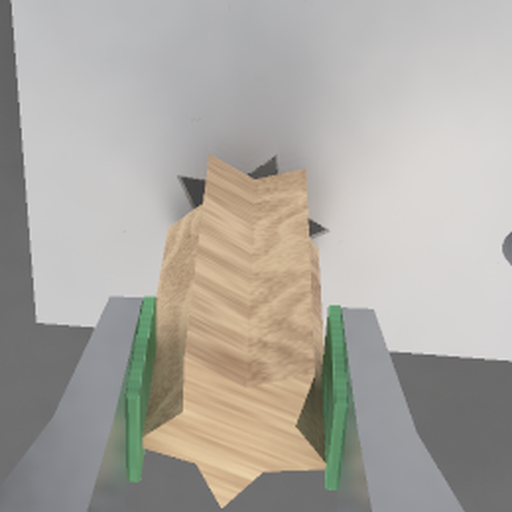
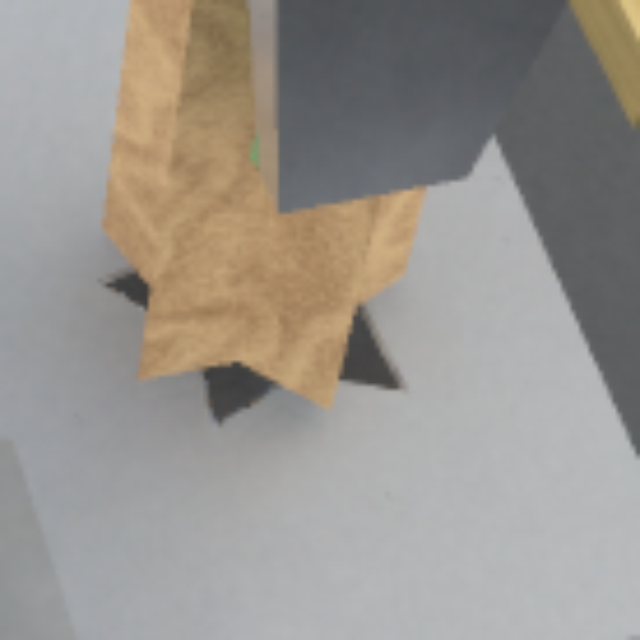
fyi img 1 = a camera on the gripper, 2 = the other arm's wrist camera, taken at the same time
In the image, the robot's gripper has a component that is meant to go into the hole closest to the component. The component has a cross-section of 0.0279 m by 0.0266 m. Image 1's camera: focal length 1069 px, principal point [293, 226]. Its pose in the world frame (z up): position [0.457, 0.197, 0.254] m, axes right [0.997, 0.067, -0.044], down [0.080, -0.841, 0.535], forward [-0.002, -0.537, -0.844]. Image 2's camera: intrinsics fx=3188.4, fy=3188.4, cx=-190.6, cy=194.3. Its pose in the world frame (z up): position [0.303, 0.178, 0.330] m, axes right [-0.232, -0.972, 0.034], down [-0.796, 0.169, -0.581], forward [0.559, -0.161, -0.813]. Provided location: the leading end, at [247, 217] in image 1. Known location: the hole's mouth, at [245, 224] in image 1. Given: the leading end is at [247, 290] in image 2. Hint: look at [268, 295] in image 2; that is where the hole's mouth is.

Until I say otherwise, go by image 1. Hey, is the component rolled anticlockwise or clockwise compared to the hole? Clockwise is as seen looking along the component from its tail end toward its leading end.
clockwise
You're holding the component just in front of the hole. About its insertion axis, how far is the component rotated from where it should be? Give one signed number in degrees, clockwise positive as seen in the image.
+24°
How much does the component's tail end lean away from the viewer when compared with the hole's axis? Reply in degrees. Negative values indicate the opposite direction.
-1
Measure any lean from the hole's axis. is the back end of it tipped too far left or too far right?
right
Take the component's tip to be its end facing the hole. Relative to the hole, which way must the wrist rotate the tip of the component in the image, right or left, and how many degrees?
Right, 3 degrees
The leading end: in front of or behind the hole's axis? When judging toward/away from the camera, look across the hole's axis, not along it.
in front
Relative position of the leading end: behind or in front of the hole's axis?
in front
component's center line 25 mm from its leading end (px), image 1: [243, 297]
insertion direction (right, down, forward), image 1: [0.04, -0.54, 0.84]
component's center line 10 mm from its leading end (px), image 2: [260, 223]
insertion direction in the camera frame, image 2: [-0.03, 0.58, 0.81]
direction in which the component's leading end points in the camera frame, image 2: [0.00, 0.62, 0.78]
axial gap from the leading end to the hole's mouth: 0.9 mm
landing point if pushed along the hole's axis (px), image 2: [246, 295]
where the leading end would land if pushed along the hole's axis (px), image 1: [248, 215]
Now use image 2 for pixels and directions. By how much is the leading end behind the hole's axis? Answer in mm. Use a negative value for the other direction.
-0.7
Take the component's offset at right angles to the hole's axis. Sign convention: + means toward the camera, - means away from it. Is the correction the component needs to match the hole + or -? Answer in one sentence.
The correction is -.
